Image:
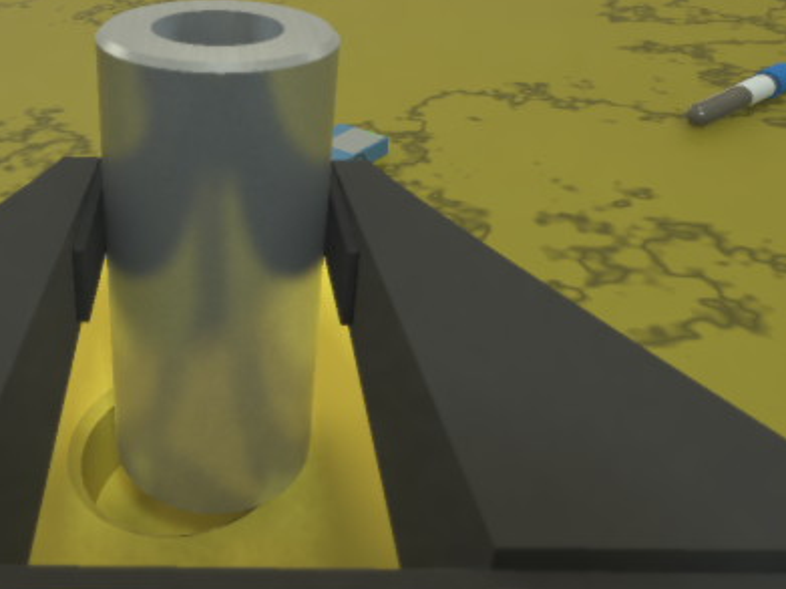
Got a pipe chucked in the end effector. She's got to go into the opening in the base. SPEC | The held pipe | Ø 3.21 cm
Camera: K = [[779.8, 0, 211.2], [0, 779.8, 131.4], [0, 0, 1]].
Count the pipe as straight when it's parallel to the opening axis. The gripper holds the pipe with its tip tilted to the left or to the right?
The tip is tilted to the left.
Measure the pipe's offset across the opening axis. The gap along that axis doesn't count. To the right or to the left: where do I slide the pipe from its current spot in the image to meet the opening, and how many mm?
To the left, 5.5 mm
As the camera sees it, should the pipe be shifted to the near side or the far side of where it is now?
the far side
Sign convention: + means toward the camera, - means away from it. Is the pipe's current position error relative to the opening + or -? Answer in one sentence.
The error is +.
